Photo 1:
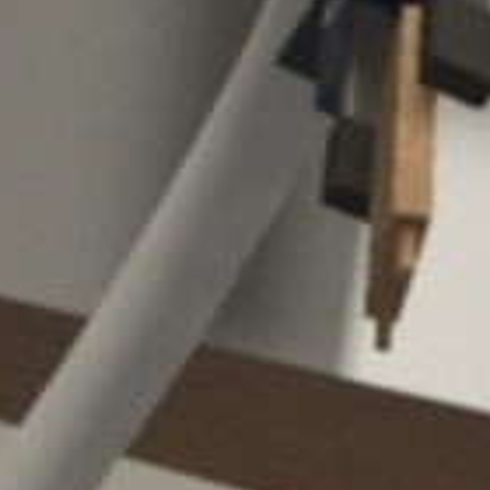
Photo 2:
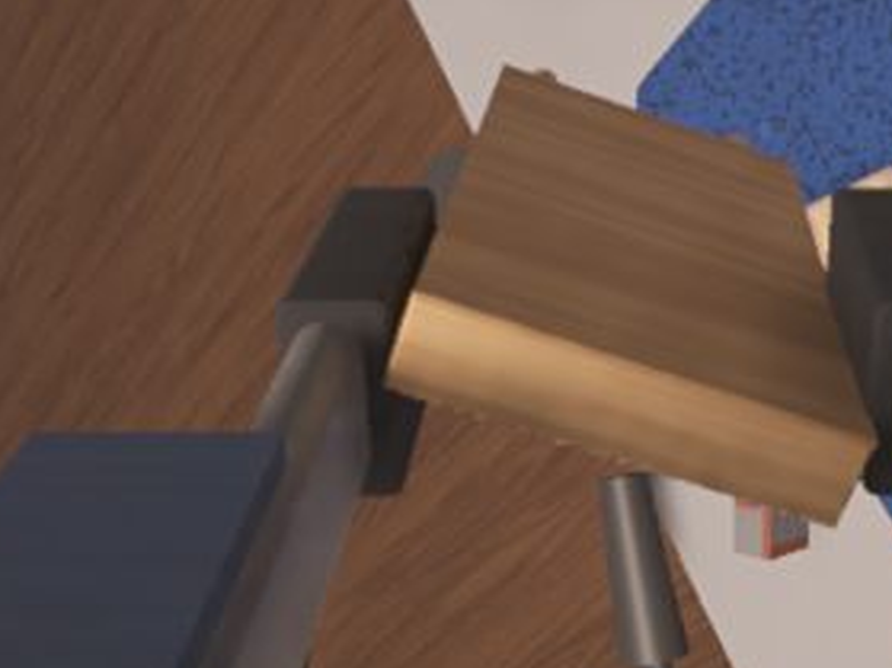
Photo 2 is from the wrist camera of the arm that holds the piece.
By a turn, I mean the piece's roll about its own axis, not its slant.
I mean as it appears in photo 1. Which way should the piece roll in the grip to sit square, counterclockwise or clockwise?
clockwise
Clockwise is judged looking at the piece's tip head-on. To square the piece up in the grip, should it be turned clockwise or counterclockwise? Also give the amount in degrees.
clockwise, 19.7°
